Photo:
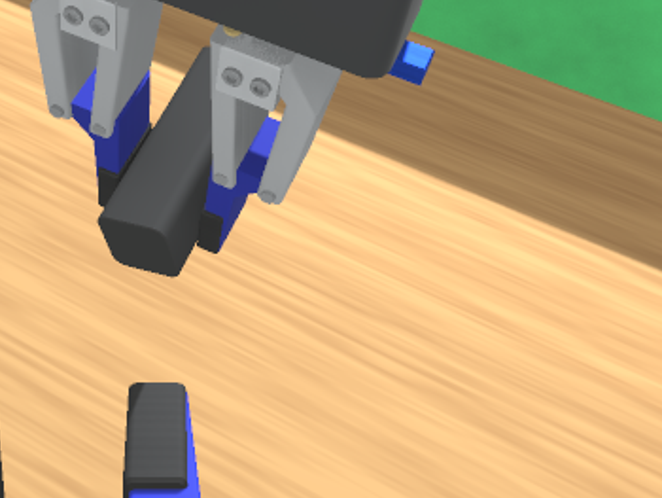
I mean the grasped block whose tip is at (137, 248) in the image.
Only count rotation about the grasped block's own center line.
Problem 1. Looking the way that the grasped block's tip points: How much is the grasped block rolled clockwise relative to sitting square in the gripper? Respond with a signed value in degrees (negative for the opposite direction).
17

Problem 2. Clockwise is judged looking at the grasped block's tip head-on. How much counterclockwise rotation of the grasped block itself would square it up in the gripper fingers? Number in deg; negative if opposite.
-17

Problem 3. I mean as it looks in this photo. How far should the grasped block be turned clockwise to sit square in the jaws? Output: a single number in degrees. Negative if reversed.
17
